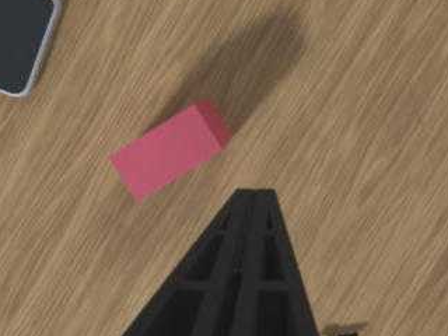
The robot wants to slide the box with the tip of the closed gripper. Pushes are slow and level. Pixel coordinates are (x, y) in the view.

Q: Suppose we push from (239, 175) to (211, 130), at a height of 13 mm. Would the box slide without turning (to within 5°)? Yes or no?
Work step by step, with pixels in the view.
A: In the view, it goes mostly up.
The center of mass is at (175, 146). Projected to the push's height, it's at (180, 142).
The push's line passes right of the center of mass.
Pushing up, right of the center of mass, turns it counterclockwise.
Answer: No
